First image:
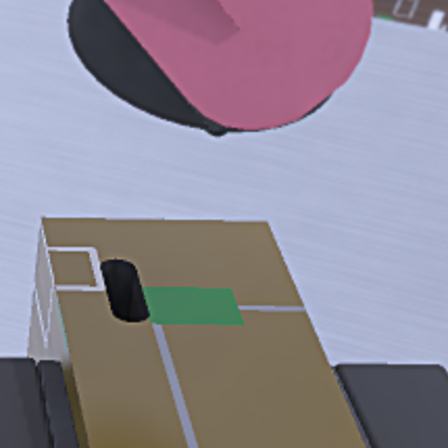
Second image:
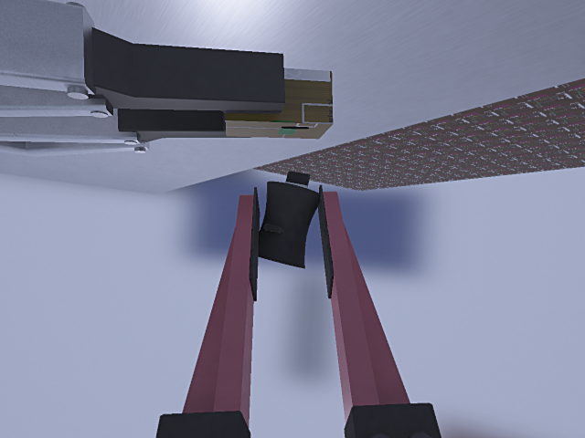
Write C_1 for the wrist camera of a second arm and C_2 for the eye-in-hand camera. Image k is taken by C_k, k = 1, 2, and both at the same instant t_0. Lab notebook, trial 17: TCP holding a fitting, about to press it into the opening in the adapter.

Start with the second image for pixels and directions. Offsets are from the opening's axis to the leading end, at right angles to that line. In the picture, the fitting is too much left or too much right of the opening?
Too much right

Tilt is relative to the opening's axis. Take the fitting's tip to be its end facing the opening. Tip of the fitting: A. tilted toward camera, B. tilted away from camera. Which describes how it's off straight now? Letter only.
B

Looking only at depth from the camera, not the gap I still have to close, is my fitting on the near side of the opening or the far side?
It's on the far side.

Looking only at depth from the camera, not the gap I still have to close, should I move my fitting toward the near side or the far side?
Toward the near side.

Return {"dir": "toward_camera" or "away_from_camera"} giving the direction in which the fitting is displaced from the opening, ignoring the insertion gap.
{"dir": "away_from_camera"}

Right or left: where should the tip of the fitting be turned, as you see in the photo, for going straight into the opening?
left
